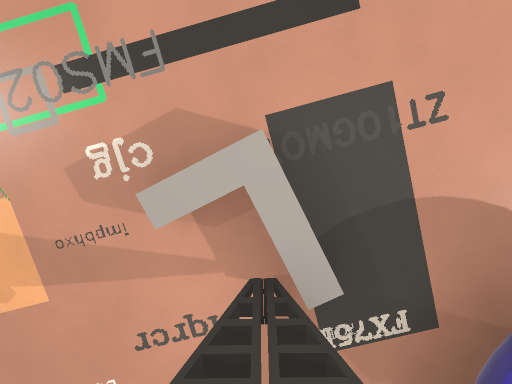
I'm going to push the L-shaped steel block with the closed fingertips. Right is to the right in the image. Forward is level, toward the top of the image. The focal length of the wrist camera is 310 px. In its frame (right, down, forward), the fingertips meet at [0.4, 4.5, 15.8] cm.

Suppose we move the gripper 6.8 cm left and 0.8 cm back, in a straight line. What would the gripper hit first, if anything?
Nothing

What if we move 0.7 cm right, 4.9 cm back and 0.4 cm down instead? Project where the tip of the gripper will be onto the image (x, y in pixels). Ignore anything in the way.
[274, 362]

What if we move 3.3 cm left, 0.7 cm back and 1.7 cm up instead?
[192, 311]
